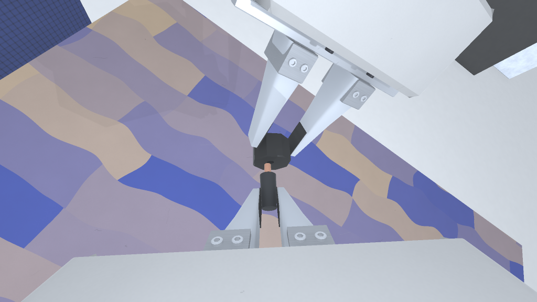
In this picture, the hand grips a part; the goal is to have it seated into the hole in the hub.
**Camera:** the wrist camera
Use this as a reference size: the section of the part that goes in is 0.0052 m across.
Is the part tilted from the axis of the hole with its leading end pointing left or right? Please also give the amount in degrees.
0 degrees

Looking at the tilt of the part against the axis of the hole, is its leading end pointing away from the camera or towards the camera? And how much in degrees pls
away, 8 degrees

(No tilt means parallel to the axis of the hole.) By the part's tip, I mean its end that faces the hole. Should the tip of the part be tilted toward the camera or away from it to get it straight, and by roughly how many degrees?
Toward the camera, 8°

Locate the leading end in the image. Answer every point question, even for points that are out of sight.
[267, 164]

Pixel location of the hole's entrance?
[270, 162]

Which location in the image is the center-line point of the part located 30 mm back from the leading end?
[268, 201]

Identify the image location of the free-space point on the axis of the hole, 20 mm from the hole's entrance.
[271, 187]

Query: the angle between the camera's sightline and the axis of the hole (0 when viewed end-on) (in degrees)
67 degrees

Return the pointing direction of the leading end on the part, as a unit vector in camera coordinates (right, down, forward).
[-0.04, -0.83, 0.56]

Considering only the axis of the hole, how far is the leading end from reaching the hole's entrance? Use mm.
1.9 mm

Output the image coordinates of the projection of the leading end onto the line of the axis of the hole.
[270, 164]

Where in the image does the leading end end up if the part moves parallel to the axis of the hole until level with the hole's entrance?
[267, 162]

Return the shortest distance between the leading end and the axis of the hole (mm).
2.4 mm
